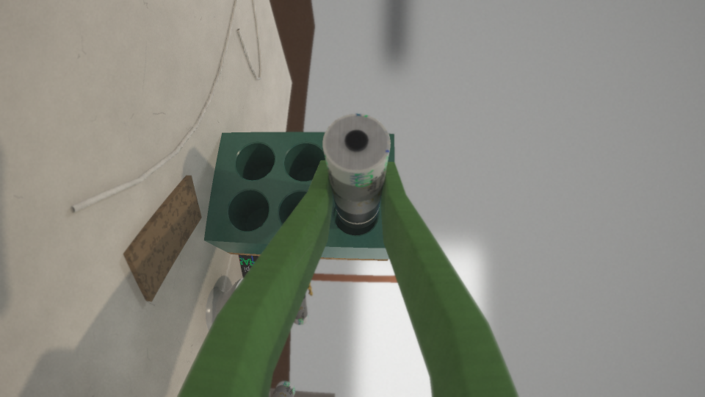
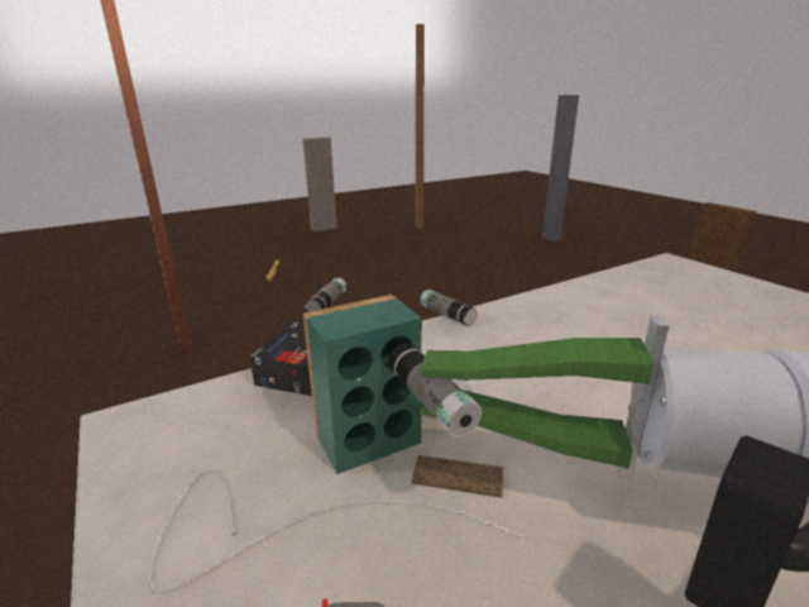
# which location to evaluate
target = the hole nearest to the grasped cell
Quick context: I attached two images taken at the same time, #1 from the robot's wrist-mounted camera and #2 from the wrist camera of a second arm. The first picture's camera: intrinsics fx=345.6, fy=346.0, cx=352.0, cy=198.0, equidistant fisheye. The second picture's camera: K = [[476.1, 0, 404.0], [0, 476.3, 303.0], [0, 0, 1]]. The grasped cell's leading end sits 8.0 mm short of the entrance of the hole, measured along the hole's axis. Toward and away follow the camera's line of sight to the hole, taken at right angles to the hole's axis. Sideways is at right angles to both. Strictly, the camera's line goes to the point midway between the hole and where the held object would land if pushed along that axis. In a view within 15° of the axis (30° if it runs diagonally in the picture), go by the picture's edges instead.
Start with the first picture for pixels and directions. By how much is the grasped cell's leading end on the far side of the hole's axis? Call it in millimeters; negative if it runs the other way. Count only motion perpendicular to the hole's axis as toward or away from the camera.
0.3
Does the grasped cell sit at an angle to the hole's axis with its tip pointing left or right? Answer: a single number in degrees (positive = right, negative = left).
0.7
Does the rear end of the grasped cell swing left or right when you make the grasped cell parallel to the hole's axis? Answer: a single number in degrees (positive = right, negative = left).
0.7
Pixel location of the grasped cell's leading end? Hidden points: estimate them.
[357, 208]
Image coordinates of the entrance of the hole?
[355, 213]
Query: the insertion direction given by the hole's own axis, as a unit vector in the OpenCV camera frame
[0.01, 0.32, 0.95]
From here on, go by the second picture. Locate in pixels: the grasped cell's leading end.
[402, 357]
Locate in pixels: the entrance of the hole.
[397, 352]
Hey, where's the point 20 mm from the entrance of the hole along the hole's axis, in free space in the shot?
[412, 367]
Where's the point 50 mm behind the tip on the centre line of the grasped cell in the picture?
[444, 399]
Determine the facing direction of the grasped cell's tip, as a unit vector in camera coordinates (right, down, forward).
[-0.46, -0.37, 0.80]
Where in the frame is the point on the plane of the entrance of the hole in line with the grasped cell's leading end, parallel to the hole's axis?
[397, 351]
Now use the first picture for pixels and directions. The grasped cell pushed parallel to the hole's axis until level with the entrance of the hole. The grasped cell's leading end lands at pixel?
[357, 212]
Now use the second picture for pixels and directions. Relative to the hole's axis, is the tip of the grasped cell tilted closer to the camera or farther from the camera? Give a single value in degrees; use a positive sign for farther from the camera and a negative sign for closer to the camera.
-0.5
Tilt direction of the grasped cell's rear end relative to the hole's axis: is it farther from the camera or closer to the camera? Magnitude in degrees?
farther, 0.5°
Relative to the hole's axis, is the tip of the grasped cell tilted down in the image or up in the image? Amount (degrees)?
up, 0.4°
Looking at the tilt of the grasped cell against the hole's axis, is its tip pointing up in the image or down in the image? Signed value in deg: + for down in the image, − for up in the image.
-0.4
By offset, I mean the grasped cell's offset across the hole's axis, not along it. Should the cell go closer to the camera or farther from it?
Farther
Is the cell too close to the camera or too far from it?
Too close
